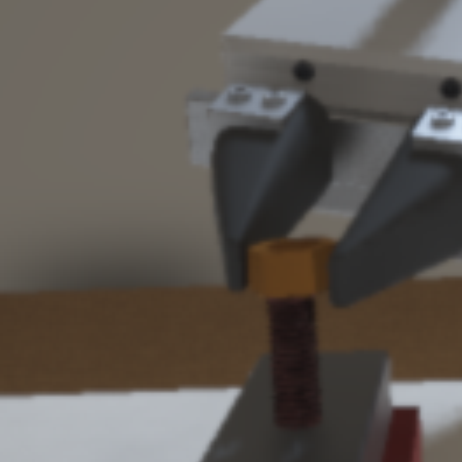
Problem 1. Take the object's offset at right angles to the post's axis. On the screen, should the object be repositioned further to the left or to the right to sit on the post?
It should be repositioned further to the left.
